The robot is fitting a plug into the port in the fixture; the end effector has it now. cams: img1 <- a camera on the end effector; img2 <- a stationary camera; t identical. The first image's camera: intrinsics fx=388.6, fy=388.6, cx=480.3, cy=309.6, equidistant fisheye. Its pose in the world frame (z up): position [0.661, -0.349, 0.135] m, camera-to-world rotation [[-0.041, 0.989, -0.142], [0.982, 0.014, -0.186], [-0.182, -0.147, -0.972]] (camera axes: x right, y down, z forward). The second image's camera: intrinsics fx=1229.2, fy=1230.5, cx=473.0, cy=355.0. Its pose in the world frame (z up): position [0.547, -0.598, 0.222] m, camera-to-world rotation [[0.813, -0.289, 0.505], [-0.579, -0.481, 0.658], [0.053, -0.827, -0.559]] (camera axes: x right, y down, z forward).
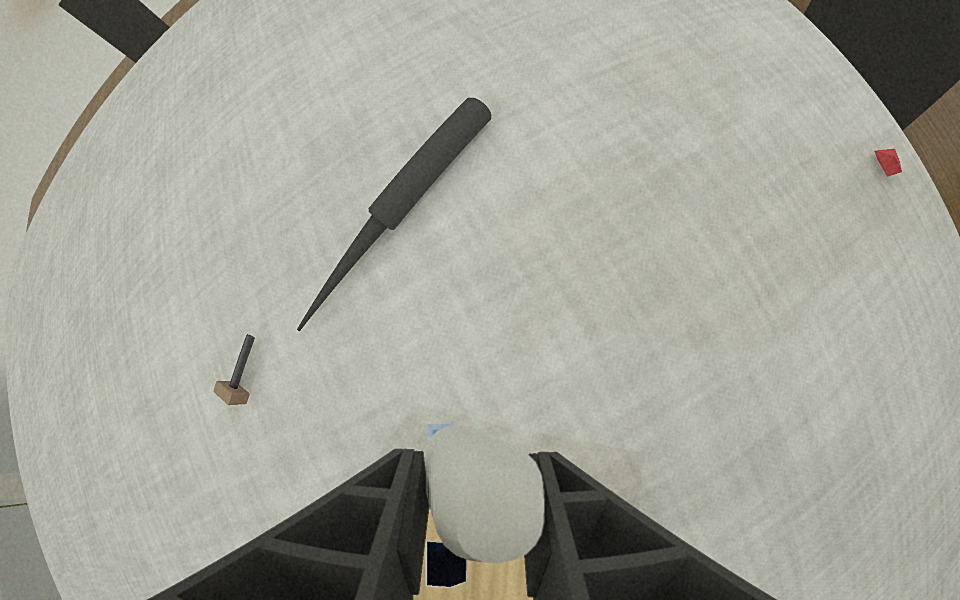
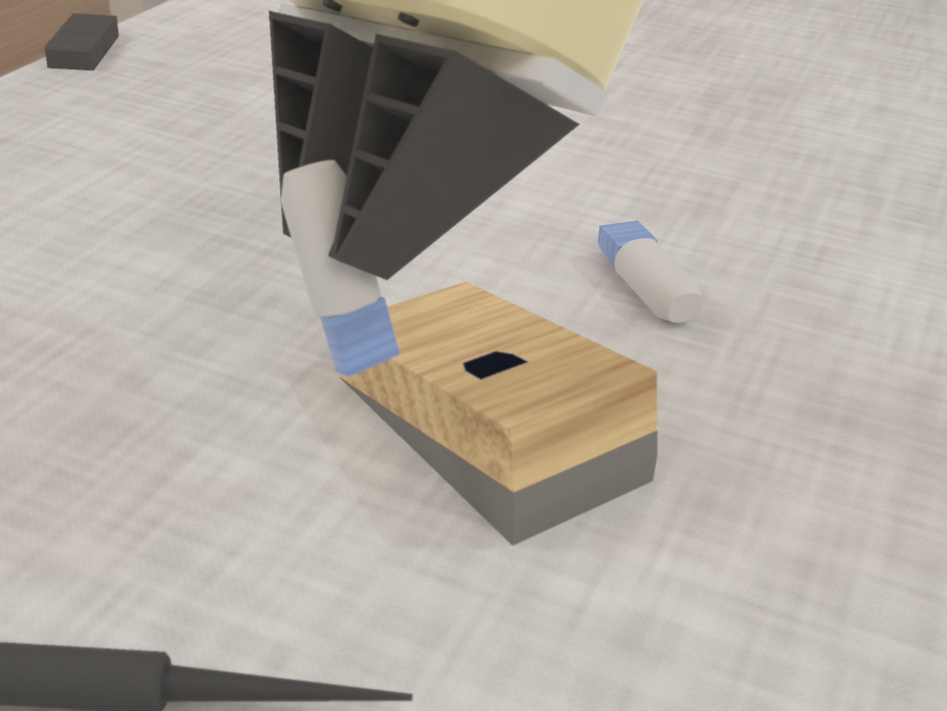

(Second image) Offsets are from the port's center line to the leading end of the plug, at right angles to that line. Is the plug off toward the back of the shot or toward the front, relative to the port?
Toward the front
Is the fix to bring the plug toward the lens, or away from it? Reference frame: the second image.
Away from the lens, 20 mm.
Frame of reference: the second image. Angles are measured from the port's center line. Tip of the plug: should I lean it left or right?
Left.
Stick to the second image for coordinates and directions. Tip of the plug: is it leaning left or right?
Right.
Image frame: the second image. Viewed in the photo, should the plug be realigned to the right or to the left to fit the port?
Right
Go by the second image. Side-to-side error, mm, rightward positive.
-34 mm
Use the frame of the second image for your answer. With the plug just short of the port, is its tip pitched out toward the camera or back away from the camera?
Out toward the camera
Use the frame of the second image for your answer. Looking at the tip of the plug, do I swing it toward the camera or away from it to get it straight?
Away
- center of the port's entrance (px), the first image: (446, 565)
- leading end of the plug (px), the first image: (449, 454)
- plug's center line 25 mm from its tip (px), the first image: (465, 474)
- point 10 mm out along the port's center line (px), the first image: (444, 581)
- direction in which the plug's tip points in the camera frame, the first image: [-0.20, 0.21, 0.96]
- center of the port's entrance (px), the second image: (492, 363)
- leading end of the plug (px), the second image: (364, 362)
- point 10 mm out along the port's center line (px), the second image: (490, 331)
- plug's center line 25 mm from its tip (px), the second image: (338, 271)
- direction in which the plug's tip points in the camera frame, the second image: [0.23, 0.92, 0.31]
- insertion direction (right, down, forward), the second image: [0.06, 0.90, 0.42]
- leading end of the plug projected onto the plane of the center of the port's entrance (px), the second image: (368, 407)
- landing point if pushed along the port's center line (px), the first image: (452, 444)
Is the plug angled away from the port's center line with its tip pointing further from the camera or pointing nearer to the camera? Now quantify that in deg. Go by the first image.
6° further
